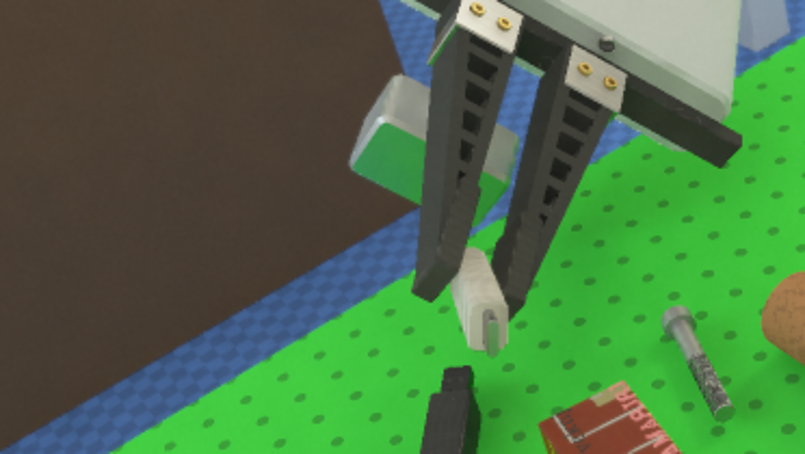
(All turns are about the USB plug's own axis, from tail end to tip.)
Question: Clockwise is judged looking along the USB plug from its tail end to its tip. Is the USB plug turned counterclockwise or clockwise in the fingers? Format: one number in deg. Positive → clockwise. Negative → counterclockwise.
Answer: 29

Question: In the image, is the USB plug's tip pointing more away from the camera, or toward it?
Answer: toward

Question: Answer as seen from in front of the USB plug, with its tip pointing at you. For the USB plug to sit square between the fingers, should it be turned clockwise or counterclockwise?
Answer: clockwise

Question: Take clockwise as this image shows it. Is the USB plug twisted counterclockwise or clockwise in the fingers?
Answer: counterclockwise
